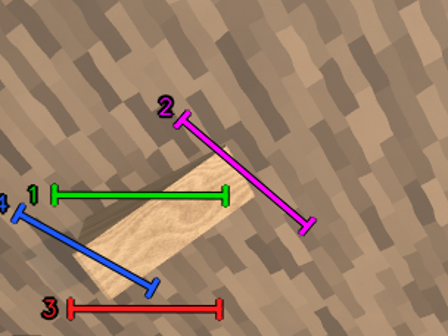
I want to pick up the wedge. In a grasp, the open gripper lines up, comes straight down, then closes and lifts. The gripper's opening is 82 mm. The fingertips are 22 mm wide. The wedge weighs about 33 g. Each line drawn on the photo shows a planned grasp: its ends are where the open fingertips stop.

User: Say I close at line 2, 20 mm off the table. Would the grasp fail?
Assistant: Yes
